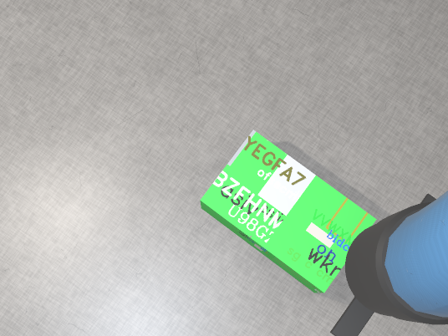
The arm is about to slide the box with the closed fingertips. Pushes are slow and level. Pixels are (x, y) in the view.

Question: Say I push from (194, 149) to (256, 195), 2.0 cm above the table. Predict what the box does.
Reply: It slides along with almost no turn.
